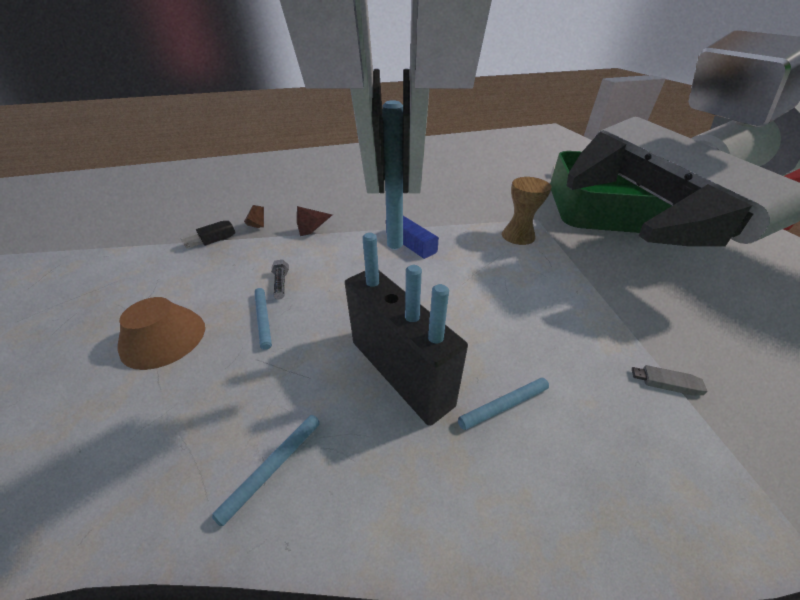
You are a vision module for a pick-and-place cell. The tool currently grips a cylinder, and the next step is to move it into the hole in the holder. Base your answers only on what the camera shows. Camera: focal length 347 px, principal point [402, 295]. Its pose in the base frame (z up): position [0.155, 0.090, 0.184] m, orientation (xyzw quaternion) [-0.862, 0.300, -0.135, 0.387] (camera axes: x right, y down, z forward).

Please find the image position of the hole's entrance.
[391, 298]

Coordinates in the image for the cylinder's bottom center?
[395, 246]

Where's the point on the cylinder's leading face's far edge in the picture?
[394, 243]

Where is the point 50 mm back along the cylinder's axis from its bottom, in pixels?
[393, 135]

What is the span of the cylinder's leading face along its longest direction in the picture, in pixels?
11 px

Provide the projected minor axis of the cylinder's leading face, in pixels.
6 px

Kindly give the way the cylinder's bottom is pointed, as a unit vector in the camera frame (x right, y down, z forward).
[0.00, 0.75, 0.66]

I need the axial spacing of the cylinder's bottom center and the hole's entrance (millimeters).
35.8 mm

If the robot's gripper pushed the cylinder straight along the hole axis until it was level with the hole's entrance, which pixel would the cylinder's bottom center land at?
[395, 301]

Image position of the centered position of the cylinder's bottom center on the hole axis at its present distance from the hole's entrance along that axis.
[389, 243]

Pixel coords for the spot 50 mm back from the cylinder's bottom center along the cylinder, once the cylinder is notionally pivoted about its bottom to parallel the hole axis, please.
[393, 135]

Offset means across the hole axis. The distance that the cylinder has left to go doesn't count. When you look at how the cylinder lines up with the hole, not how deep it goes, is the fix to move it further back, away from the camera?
Yes

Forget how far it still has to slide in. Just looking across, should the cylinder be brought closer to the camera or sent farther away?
farther away

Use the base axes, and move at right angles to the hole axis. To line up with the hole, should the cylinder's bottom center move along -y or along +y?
+y

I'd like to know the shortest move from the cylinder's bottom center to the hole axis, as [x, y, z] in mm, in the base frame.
[-0.5, 3.3, 0.0]

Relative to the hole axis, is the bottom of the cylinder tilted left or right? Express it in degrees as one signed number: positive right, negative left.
0

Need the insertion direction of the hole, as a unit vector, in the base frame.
[0.00, 0.00, -1.00]
